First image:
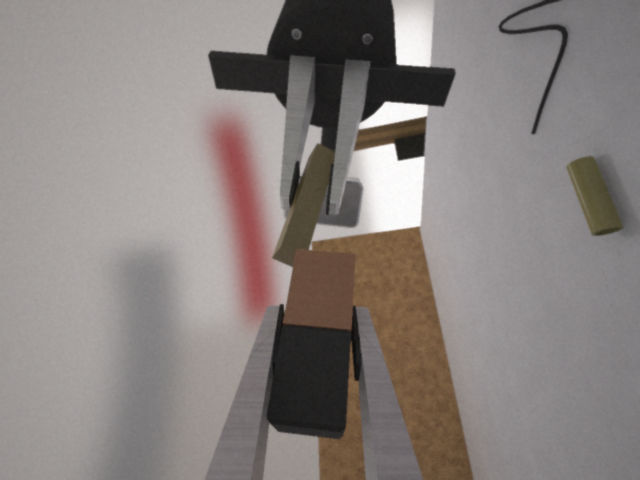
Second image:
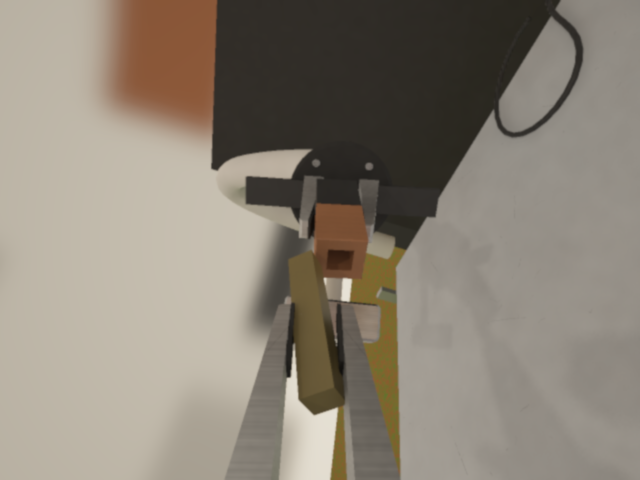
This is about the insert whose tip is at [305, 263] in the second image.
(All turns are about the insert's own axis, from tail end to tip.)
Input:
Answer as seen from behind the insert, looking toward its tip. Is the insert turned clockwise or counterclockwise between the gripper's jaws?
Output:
counterclockwise
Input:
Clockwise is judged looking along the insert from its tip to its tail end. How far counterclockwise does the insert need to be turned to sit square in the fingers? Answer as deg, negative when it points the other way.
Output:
24
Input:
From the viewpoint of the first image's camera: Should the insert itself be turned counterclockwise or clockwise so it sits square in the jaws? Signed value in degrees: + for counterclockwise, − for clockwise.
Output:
24
